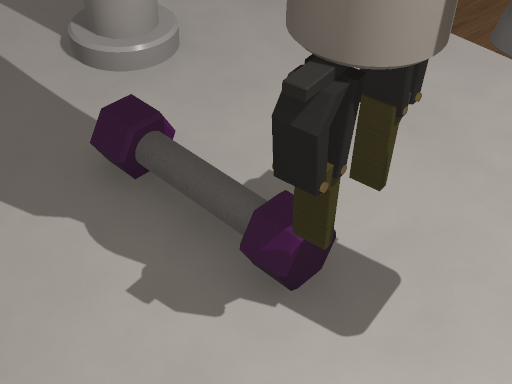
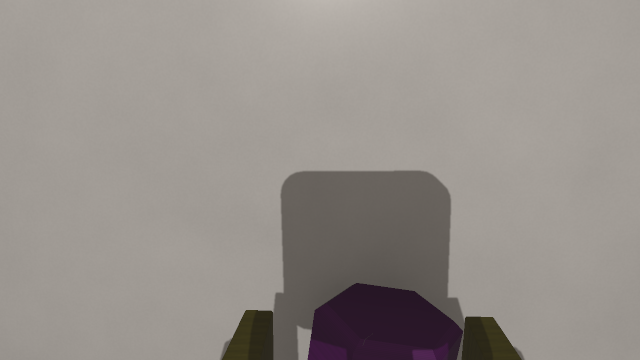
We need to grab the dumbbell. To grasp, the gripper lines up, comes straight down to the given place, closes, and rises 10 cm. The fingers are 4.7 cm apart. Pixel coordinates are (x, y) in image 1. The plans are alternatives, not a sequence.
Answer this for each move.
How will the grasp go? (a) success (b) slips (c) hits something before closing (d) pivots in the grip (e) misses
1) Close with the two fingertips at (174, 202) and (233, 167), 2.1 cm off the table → a
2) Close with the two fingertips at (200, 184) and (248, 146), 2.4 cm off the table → c
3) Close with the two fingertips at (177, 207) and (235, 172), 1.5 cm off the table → a
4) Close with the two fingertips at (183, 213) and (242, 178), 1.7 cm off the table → a
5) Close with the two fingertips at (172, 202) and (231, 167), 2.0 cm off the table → a
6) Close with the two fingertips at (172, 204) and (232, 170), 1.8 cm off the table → a
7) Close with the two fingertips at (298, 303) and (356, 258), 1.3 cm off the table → e
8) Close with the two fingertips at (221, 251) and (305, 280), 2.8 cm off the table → b
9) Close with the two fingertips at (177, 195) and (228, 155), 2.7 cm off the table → b
